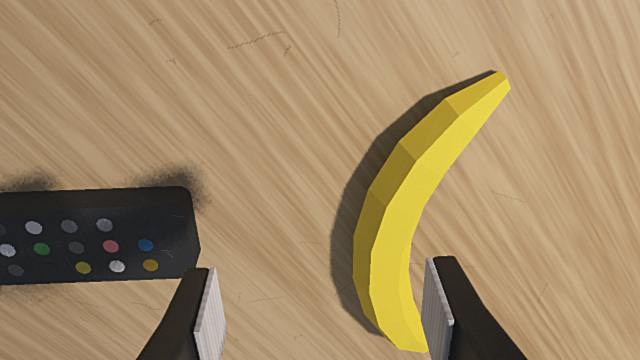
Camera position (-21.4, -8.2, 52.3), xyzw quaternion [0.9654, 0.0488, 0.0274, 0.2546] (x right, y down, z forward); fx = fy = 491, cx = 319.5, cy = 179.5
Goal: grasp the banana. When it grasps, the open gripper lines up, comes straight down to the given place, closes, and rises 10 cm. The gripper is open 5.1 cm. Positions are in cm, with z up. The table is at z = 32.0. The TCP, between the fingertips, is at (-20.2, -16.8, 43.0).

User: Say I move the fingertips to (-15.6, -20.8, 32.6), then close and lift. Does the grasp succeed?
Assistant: Yes.
